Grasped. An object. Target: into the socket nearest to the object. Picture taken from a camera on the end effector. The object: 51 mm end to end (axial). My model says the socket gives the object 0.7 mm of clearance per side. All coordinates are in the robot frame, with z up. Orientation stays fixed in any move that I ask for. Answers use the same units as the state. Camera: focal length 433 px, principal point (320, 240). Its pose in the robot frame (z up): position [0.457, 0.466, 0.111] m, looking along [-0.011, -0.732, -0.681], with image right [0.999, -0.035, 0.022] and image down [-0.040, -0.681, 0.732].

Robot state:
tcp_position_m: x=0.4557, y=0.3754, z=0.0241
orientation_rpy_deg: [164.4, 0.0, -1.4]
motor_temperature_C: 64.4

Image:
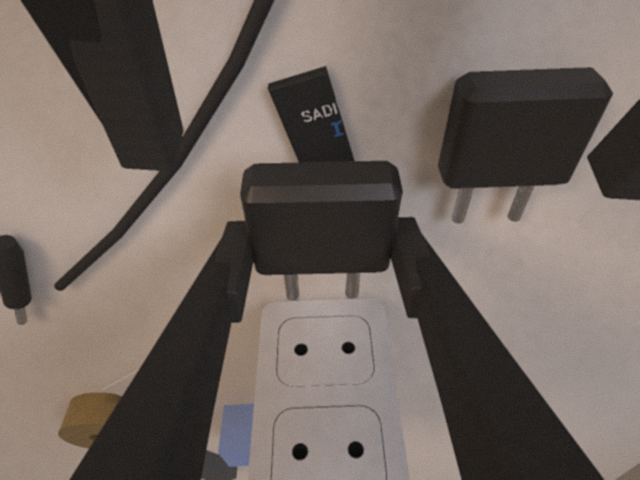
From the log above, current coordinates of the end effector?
x=0.4557, y=0.3754, z=0.0241
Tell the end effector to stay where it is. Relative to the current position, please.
x=0.0000, y=0.0000, z=0.0000
